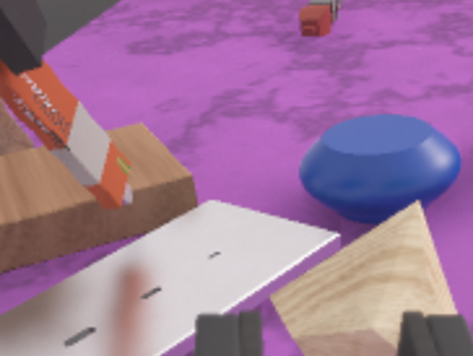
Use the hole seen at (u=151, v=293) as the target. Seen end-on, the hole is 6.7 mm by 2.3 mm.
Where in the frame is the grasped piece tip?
(130, 200)
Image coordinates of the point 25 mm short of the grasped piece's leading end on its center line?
(88, 152)
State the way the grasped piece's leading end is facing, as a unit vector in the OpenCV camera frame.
[0.29, 0.44, 0.85]
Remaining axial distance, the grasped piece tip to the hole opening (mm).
6 mm
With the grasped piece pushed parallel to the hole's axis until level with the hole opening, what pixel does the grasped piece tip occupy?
(134, 219)
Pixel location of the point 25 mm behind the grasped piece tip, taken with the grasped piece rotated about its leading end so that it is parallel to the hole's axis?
(113, 120)
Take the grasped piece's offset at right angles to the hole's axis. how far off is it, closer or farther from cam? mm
farther, 48 mm
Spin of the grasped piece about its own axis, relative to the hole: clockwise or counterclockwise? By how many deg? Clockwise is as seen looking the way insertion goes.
Hard to tell from this view: probably between 15° counterclockwise and 67° counterclockwise. A closer look or another angle would help.
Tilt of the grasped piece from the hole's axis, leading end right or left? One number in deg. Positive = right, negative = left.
20
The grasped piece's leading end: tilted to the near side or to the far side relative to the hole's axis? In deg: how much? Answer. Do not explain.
28° to the far side
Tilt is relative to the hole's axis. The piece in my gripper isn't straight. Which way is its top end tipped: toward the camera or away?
Toward the camera.
